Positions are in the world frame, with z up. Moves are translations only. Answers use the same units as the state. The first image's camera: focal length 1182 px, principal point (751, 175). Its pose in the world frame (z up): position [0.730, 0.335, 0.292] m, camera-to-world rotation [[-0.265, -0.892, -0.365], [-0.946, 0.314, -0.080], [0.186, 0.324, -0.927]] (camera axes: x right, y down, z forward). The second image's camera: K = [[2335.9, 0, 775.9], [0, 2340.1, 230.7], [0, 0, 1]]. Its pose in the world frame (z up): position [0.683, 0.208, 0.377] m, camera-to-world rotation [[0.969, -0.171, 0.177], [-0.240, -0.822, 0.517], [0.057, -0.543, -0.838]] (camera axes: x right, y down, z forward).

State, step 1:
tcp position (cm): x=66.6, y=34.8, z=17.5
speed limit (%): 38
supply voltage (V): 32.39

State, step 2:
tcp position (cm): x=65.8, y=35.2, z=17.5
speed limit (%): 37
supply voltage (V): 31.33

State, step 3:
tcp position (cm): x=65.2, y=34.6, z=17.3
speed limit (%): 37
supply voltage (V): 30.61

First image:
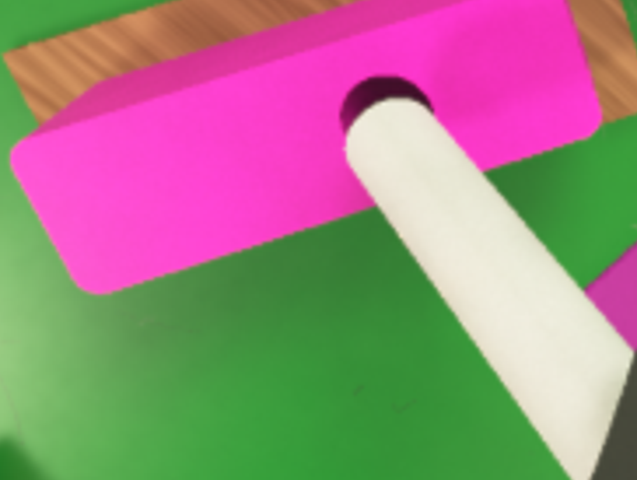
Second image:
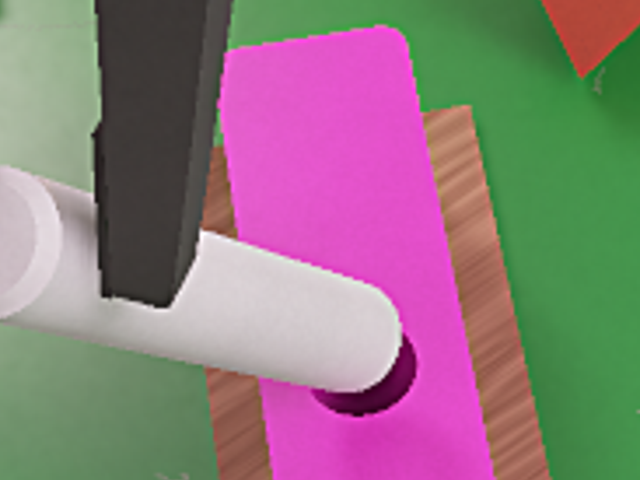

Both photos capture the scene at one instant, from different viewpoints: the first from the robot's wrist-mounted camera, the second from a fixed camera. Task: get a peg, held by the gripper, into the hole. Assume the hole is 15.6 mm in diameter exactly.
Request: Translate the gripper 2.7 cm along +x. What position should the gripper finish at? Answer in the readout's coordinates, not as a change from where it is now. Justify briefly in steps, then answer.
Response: Now at x=65.2, y=34.6, z=17.3
Move by x=2.7, y=0.0, z=0.0
x: 65.2 + 2.7 = 67.9
y: 34.6 + 0.0 = 34.6
z: 17.3 + 0.0 = 17.3
Answer: x=67.9, y=34.6, z=17.3
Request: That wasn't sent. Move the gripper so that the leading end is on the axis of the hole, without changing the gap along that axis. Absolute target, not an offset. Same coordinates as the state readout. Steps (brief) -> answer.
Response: Now at x=65.2, y=34.6, z=17.3
Move by x=0.0, y=0.1, z=0.0
x: 65.2 + 0.0 = 65.2
y: 34.6 + 0.1 = 34.7
z: 17.3 + 0.0 = 17.3
Answer: x=65.2, y=34.7, z=17.3
